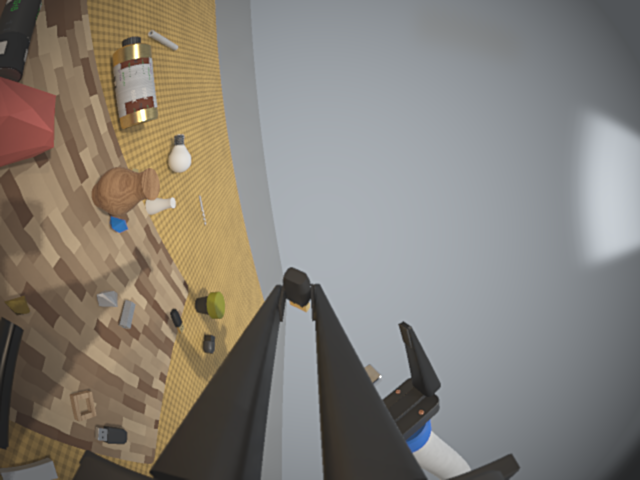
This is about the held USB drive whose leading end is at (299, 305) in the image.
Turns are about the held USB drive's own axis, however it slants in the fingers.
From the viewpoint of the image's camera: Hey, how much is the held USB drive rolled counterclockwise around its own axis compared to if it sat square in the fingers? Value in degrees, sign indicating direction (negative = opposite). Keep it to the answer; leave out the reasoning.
-29
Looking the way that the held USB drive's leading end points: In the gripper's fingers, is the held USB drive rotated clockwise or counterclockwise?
Clockwise
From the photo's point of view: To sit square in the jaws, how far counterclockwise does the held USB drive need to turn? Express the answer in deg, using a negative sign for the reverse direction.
+29
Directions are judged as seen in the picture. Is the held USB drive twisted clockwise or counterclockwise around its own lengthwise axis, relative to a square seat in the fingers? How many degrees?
Clockwise, 29°
